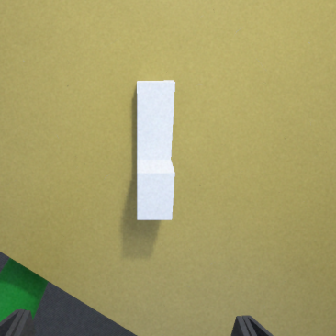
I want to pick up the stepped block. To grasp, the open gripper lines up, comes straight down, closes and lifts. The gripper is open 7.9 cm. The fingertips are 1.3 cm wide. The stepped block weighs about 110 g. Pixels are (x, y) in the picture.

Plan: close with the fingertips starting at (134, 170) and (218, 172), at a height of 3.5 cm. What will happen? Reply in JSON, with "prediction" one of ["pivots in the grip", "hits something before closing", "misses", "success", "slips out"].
{"prediction": "success"}
